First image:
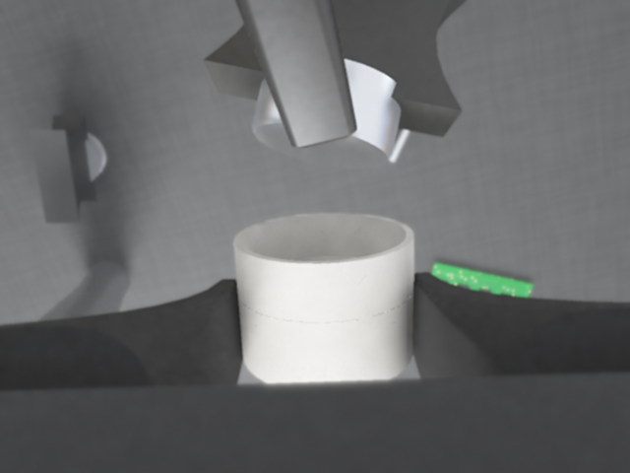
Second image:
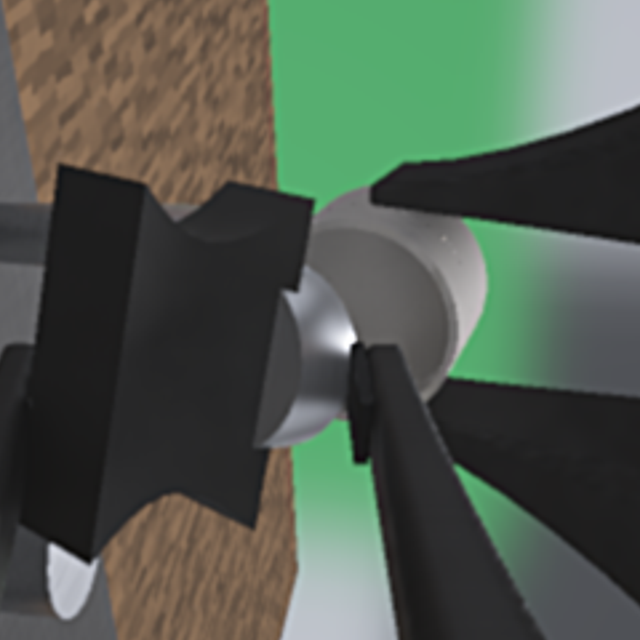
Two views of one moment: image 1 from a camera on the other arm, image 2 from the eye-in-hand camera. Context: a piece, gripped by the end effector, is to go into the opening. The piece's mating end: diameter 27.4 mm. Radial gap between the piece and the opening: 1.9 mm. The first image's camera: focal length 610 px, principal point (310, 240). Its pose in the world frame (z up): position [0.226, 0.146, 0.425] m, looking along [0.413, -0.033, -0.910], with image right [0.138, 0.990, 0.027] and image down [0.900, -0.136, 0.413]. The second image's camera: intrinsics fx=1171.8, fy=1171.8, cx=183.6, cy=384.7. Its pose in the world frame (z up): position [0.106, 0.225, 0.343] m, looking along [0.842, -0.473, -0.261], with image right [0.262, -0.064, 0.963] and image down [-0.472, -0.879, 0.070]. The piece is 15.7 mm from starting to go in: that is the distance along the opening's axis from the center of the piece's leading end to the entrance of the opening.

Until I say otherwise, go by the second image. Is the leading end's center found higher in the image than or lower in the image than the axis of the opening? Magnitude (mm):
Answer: 0.1 mm higher
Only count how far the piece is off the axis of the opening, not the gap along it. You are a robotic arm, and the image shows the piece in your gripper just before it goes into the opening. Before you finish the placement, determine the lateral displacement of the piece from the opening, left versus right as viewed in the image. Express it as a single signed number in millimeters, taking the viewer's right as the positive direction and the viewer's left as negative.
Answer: -5.5 mm
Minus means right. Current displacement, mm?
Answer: 5.5 mm
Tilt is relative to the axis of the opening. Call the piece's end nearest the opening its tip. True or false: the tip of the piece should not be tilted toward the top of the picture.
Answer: False
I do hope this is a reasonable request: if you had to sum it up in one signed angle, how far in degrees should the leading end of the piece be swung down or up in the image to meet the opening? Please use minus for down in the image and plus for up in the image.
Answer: +14°
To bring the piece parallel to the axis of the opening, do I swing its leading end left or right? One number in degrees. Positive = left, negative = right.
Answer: 23
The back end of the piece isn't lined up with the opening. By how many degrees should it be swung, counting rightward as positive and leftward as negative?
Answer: +23°
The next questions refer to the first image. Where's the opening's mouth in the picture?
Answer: (323, 234)
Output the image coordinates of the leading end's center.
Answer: (320, 147)
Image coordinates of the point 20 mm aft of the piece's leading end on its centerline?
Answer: (341, 49)
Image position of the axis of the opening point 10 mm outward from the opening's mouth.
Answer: (321, 182)
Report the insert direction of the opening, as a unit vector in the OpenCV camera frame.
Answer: [0.04, 0.96, 0.29]
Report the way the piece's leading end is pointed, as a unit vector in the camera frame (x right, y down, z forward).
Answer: [-0.20, 0.97, -0.11]
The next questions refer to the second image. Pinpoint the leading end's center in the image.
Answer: (284, 353)
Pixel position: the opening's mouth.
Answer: (350, 324)
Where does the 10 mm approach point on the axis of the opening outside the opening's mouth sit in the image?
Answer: (331, 346)
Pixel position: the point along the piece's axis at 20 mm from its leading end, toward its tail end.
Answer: (188, 358)
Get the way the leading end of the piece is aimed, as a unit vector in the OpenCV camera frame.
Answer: [0.71, -0.05, 0.70]
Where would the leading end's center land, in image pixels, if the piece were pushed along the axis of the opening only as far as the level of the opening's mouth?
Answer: (316, 319)
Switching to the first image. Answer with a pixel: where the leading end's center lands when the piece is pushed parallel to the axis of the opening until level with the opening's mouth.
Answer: (323, 226)
